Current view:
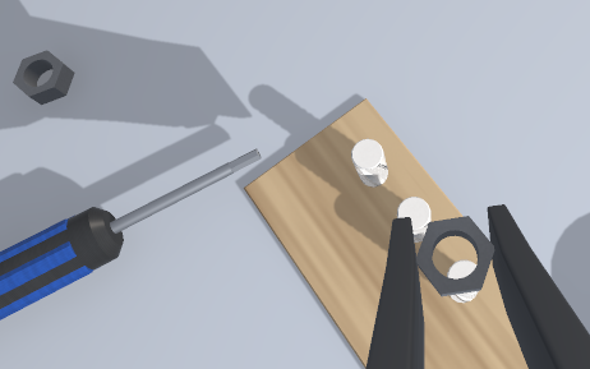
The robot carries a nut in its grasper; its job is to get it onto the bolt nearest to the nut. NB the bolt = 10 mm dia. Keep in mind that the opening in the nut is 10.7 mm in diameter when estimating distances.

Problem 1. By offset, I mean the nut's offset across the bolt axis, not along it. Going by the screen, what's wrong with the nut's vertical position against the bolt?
It's high
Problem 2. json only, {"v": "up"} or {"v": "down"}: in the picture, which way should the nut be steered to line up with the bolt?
{"v": "down"}
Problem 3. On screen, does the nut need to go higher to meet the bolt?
No
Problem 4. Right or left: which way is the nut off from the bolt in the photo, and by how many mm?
Left, 3.3 mm
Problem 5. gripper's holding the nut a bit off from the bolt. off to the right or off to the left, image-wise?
to the left
